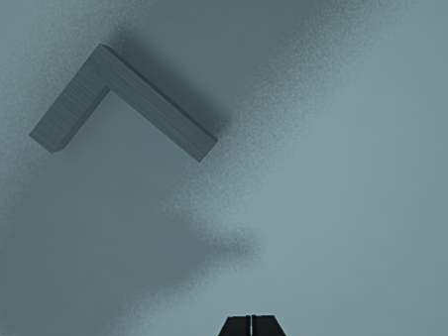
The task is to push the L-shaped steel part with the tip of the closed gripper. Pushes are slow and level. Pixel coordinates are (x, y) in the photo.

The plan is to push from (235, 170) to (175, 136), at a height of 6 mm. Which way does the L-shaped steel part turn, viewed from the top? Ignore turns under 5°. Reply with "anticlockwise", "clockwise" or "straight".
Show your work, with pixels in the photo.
In the photo, it goes mostly left.
The center of mass is at (123, 106).
The push's line passes through the center of mass.
Pushing left, through the center of mass, slides it with almost no turn.
Answer: straight
